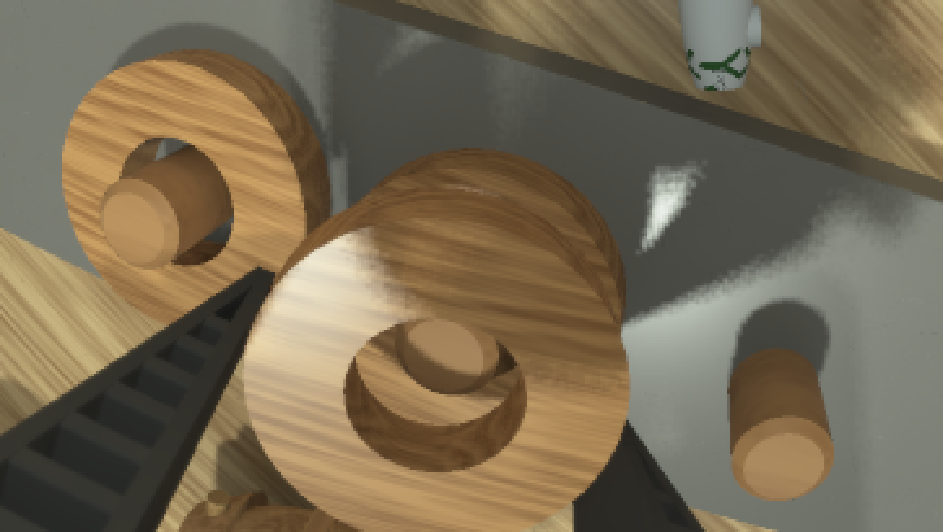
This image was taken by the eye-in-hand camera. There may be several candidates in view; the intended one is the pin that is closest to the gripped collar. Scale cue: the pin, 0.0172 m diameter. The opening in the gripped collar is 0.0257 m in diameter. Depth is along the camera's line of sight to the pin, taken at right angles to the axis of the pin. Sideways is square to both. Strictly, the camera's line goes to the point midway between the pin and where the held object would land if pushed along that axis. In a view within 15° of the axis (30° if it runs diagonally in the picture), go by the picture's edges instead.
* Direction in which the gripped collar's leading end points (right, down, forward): [0.00, -0.19, 0.98]
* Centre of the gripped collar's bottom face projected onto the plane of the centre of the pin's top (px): [448, 337]
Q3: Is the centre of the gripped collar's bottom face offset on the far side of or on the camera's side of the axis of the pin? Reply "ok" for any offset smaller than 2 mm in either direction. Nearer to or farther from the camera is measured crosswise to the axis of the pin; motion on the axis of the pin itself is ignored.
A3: Camera's side
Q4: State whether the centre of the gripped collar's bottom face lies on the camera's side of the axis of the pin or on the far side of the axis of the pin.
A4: Camera's side
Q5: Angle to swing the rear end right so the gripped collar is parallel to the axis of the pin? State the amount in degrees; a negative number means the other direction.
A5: -11
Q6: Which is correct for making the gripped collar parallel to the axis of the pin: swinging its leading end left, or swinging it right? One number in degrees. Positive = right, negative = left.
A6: 11
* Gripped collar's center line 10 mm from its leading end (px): [435, 388]
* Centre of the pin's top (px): [442, 356]
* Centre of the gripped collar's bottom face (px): [438, 355]
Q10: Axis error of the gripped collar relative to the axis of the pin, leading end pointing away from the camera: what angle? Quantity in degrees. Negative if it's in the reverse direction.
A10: 6
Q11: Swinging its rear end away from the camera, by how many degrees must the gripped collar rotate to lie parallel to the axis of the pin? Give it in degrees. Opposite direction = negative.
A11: 6
